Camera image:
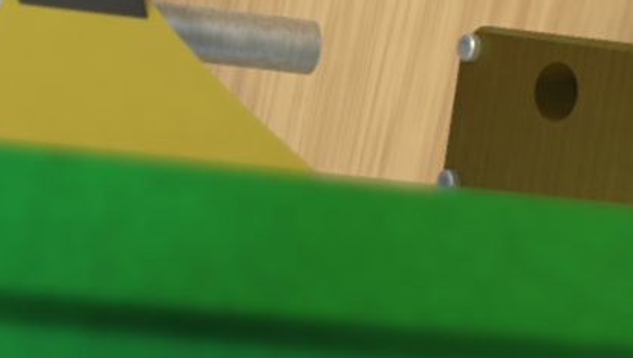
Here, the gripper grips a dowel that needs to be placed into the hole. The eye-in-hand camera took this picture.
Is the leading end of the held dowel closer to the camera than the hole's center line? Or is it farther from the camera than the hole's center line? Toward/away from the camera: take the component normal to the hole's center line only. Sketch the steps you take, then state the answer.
Tip at x=310, y=47, hole at x=555, y=91
Gap along the axis ≈ 50.6 mm
Pushed straight in, it lands at x=566, y=77
Its miss has a component of 9.0 px closer to the camera
Scale that way ≈ 3.78 px/mm
Offset = 9.0 / 3.78 = 2.4 mm
Final answer: closer
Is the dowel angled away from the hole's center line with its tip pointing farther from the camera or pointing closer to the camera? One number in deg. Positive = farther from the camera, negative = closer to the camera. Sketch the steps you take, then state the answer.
If it were straight, the dowel would be seen about 68° from end-on
It's seen about 68° from end-on
Its back end leans 68 - 68 = 0°
Final answer: 0
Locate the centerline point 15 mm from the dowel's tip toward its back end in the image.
x=231, y=38
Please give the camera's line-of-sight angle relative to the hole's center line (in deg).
53
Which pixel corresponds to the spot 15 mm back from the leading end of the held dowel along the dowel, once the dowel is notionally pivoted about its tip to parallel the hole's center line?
x=231, y=38
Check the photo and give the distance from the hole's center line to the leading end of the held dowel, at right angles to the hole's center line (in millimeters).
3.8
